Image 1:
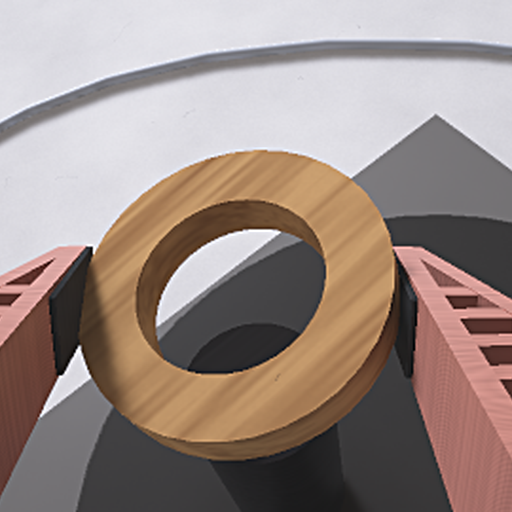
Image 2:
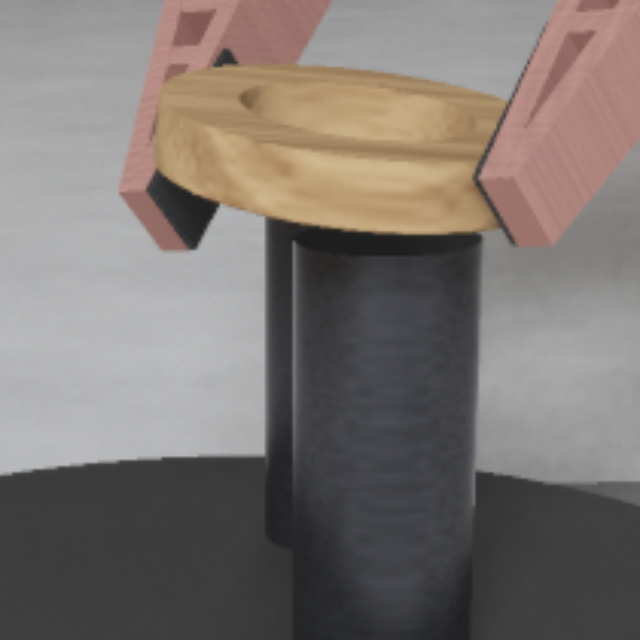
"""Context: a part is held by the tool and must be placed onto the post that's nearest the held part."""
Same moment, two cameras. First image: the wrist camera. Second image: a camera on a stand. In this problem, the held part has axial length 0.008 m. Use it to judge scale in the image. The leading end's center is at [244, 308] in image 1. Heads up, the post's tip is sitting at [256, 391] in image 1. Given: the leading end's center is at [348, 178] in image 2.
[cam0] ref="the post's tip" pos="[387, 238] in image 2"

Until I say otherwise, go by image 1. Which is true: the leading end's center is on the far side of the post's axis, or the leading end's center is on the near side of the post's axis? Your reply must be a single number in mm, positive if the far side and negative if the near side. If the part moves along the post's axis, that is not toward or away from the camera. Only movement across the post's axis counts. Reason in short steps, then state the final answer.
Image 1: leading end at [244, 308], post at [256, 391]
Image 2: leading end at [348, 178], post at [387, 238]
Let g be the gap along the axis, d the offset away from image 1's camera, and s the offset to the right in image 1
s ≈ 2.2 mm
In image 1 it looks 12.6 mm out along the axis: 0.4 g + 0.92 d - 0.02 s = 12.6
In image 2 it looks 7.3 mm out along the axis: 0.98 g - 0.18 d + 0.05 s = 7.3
Solving: g = 9.1 mm, d = 9.8 mm
=> +9.8
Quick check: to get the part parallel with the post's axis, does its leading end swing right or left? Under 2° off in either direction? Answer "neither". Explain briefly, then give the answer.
Leading end at [244, 308]
10 mm back along its center line: [224, 277]
If it were straight, that would be at [234, 275]
The difference has a component of 9.7 px left
At about 6.93 px/mm, that's 9.7 / 6.93 = 1.4 mm
Its tail end leans asin(1.4 / 10) = 8° that way, so its leading end points right
=> left
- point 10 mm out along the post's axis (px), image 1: [247, 365]
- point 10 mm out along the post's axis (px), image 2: [389, 159]
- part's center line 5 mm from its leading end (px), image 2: [353, 138]
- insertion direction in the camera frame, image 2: [0.02, 0.93, 0.38]
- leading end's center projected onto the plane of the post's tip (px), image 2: [347, 251]
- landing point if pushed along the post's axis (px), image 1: [252, 335]
